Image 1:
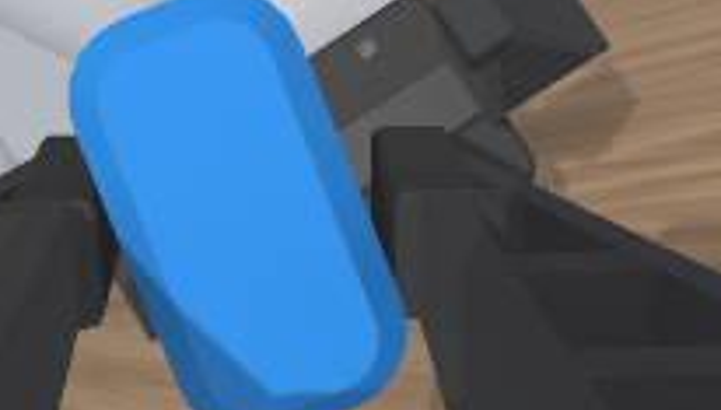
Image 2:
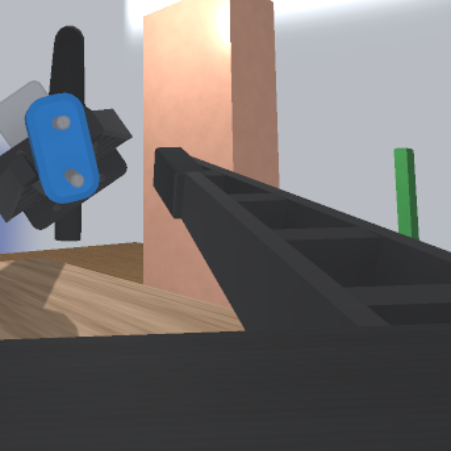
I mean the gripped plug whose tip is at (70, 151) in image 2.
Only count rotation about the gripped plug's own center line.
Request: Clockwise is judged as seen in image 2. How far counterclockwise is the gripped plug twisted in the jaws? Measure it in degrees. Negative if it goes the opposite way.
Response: -20
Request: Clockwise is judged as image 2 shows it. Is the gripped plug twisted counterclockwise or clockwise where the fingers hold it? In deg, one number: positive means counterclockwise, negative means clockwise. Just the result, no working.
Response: -20
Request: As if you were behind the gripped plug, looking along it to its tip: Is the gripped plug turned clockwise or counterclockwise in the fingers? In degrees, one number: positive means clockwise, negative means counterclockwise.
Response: -20
